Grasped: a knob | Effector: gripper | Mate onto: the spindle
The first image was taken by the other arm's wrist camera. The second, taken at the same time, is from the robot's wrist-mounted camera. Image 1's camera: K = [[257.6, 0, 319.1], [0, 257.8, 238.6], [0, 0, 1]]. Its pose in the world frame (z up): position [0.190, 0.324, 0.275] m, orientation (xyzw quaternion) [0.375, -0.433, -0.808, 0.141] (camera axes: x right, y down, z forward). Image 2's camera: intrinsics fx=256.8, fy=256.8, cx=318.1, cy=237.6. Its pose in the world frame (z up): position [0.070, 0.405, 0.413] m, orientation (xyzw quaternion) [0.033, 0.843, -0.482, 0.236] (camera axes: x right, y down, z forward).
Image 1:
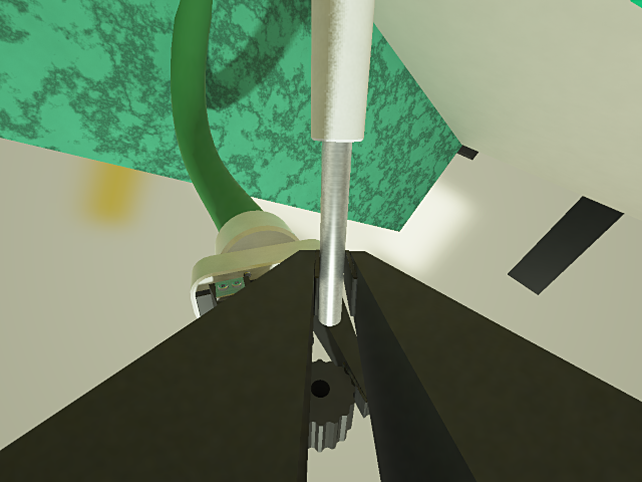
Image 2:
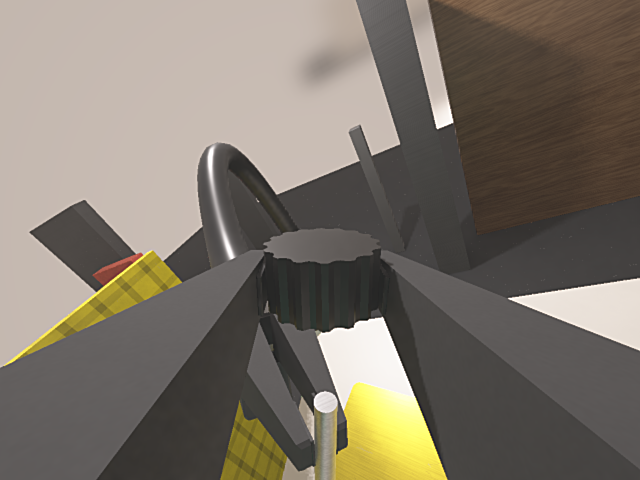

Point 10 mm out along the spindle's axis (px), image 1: (328, 338)
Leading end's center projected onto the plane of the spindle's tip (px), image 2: (322, 411)
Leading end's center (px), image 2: (322, 298)
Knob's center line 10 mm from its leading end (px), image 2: (322, 266)
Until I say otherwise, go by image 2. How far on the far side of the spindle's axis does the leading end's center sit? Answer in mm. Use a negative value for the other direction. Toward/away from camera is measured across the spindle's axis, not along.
-4
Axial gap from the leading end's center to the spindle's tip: 42 mm
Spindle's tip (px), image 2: (325, 401)
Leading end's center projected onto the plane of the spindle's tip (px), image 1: (322, 312)
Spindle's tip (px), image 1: (329, 317)
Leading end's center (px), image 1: (320, 388)
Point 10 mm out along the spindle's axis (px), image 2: (325, 378)
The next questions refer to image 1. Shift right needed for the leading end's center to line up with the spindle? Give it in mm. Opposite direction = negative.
3
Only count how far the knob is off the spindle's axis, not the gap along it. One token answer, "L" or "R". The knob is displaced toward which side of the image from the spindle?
L
